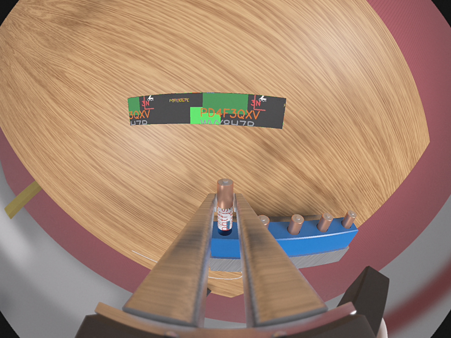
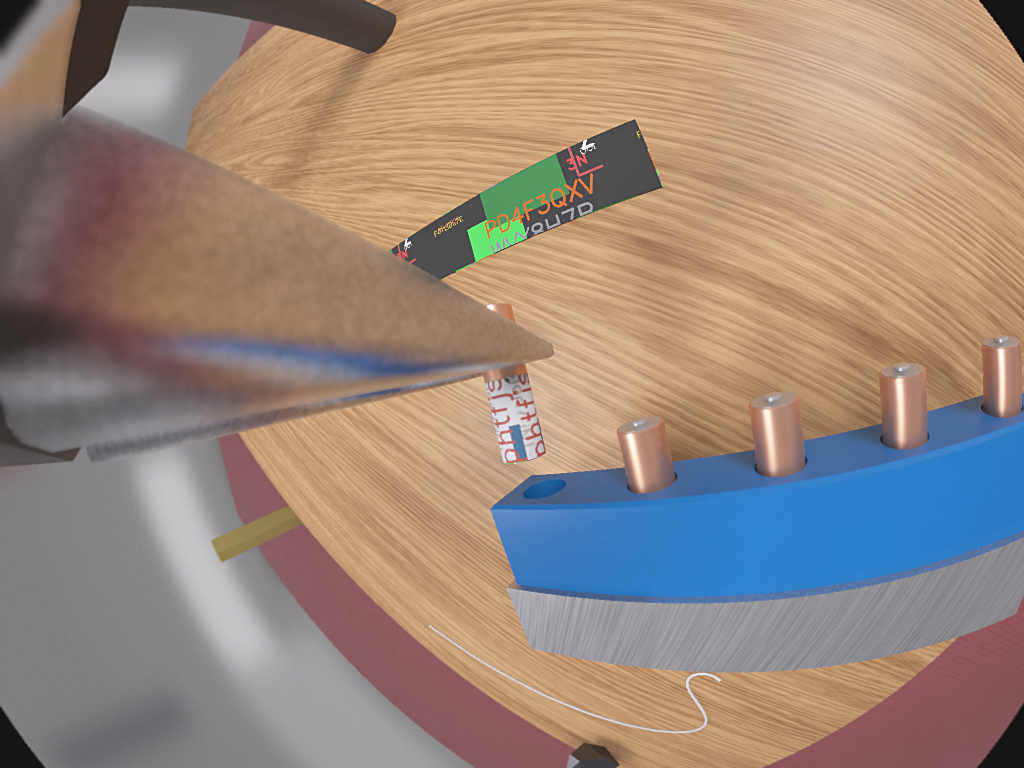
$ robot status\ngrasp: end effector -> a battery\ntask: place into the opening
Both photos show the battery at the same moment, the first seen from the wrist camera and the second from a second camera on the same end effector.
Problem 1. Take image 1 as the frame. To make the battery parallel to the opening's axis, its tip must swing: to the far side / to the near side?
far side
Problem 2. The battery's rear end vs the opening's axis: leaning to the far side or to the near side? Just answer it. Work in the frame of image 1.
far side
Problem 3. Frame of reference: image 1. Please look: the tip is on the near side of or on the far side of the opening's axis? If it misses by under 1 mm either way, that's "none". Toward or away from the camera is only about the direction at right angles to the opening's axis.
near side
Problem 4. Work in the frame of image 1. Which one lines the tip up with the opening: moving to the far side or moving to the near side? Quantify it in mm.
far side, 6 mm
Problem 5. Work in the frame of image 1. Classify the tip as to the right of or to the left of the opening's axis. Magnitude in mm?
0 mm
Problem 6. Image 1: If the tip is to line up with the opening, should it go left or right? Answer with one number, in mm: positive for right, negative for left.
0
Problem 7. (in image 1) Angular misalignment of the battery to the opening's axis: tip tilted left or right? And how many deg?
0°
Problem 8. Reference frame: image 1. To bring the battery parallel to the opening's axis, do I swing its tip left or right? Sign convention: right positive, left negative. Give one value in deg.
0
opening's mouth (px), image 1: (224, 230)
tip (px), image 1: (224, 225)
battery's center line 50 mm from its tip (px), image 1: (225, 181)
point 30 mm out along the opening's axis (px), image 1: (224, 210)
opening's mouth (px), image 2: (544, 488)
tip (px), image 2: (524, 457)
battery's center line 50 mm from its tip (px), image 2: (490, 309)
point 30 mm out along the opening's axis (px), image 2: (520, 407)
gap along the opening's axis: 14 mm
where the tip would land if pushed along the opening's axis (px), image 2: (536, 496)
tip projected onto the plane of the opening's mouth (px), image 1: (224, 234)
